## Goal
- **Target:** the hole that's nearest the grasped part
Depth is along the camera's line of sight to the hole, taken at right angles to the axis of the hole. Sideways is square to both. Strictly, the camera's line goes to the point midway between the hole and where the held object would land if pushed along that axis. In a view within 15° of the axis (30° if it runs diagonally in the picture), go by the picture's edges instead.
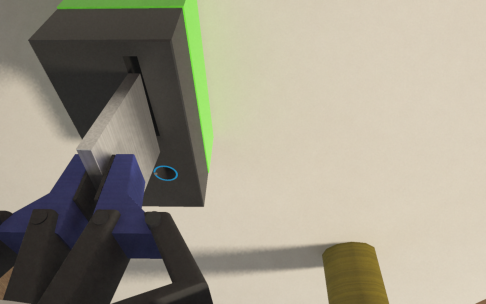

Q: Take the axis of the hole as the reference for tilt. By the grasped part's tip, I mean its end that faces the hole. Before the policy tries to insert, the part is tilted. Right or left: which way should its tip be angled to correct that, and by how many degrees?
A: Left, 5 degrees
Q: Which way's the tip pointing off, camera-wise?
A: Away from the camera.
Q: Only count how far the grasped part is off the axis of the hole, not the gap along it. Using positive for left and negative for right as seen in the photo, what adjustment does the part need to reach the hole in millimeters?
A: +3 mm
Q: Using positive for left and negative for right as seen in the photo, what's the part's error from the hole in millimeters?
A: -3 mm
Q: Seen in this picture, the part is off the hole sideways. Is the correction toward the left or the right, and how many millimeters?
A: Toward the left, 3 mm
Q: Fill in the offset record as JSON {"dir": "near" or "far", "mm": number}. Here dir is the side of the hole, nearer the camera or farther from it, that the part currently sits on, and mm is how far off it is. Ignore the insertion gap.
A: {"dir": "far", "mm": 7}
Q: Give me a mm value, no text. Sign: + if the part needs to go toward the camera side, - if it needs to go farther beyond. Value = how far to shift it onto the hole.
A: 7
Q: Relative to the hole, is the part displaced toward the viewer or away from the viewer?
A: Away from the viewer
